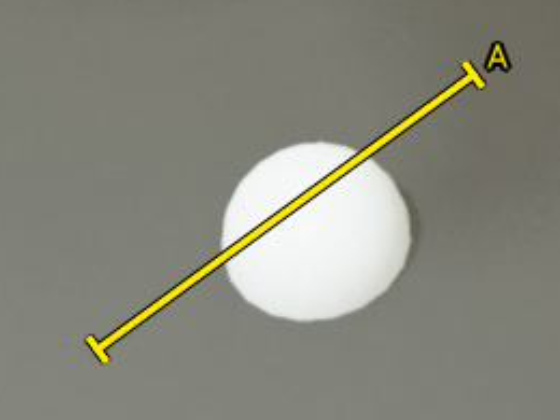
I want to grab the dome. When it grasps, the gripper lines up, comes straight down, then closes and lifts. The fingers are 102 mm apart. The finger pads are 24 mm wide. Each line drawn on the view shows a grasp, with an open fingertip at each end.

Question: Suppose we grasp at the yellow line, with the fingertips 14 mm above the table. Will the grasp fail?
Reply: Yes.
